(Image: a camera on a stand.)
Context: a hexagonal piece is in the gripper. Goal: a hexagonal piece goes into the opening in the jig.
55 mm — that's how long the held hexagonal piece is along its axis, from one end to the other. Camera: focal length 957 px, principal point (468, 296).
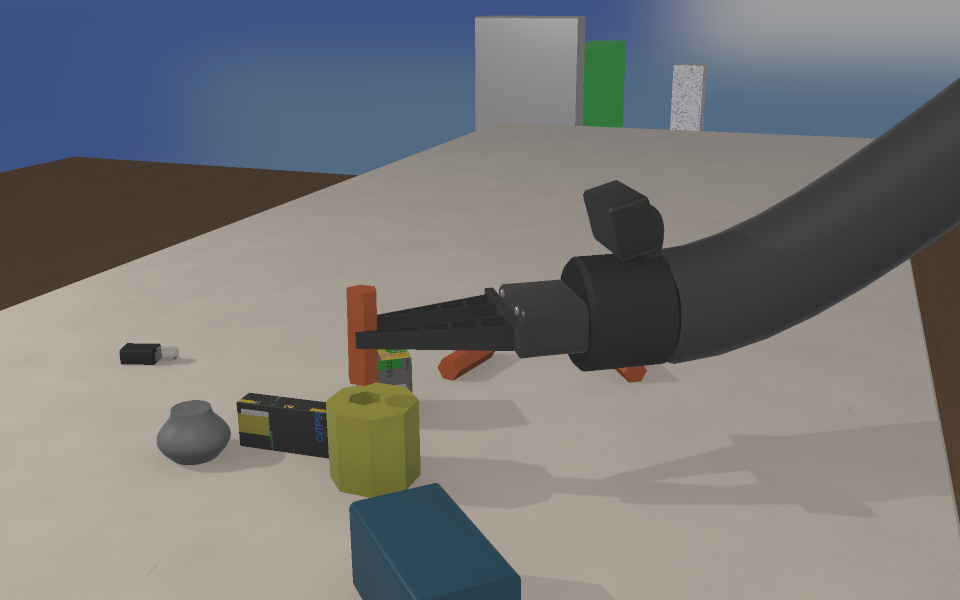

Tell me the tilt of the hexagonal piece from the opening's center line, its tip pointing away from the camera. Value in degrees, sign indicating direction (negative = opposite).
-0.2
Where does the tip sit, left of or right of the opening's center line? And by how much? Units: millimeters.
0.5 mm left
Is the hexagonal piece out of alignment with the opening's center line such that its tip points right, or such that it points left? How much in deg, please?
1.3° left
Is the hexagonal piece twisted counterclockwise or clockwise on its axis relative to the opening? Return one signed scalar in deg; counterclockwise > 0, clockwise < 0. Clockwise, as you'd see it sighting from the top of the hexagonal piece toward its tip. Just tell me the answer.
10.9
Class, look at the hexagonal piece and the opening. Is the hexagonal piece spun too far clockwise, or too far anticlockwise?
anticlockwise
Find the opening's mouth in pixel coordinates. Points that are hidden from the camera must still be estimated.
(365, 398)
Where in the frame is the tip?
(363, 379)
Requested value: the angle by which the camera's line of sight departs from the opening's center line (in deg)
66.4
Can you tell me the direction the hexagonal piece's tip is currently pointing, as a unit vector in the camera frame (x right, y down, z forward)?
[-0.01, 0.95, 0.30]
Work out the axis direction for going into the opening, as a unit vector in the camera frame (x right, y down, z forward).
[0.01, 0.95, 0.31]
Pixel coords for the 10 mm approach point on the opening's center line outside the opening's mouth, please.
(364, 382)
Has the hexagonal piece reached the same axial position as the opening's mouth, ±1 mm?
No
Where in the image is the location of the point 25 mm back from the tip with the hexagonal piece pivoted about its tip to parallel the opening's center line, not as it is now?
(361, 339)
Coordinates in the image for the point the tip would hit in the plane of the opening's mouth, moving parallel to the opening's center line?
(364, 399)
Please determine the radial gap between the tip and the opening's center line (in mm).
1.7
